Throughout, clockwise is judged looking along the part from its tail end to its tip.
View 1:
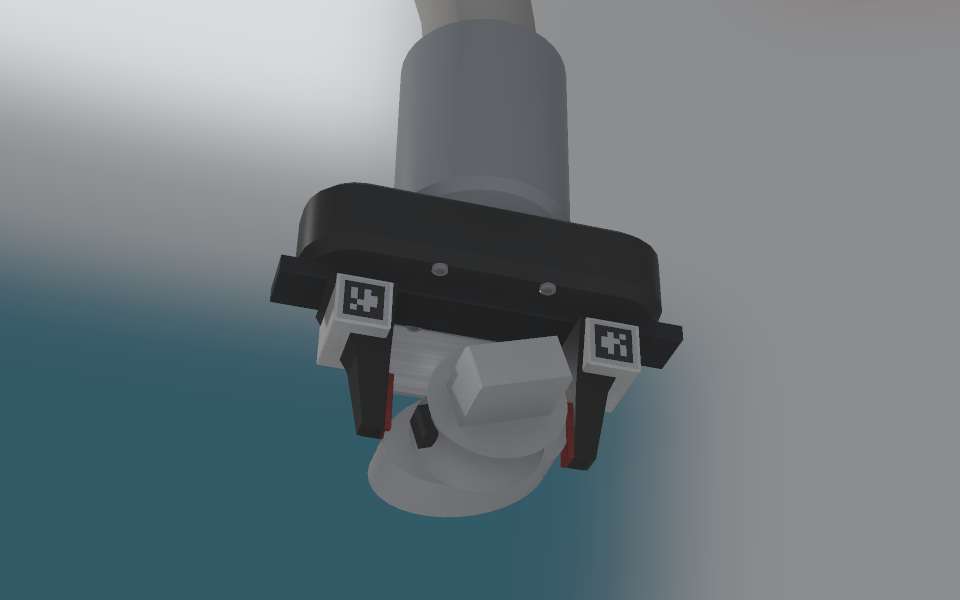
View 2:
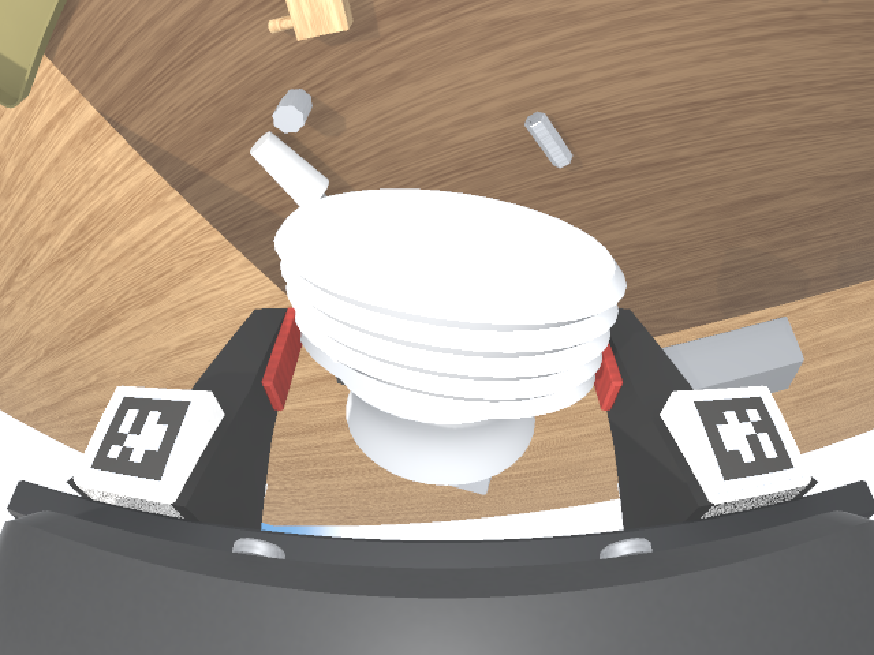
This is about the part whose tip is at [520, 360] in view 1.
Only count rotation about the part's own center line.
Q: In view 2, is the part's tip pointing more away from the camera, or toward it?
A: Away
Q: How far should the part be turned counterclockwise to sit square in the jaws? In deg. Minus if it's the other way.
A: +18
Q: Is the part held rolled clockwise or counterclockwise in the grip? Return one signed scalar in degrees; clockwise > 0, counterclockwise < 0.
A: +18
